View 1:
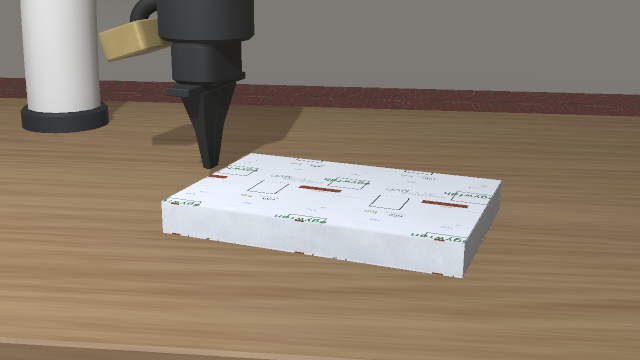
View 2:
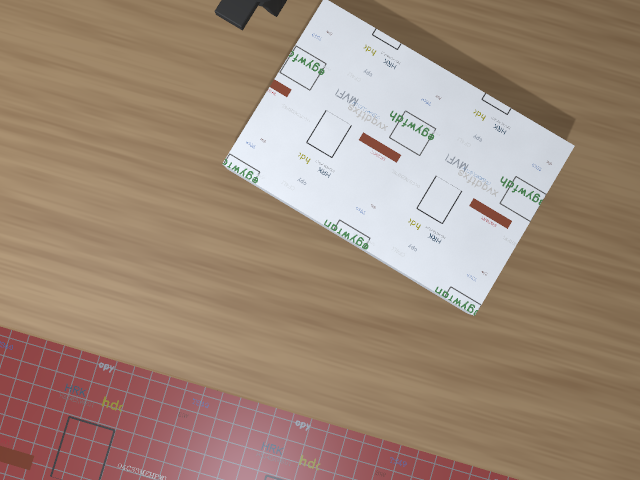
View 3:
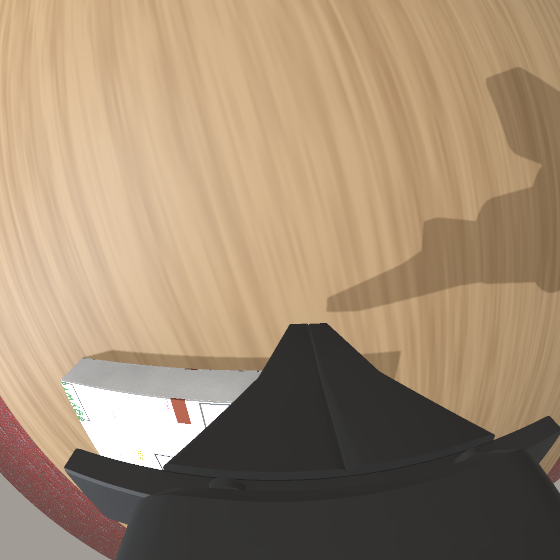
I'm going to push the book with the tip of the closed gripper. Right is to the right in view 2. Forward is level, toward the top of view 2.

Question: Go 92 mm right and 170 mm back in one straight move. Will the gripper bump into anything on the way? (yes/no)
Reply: yes
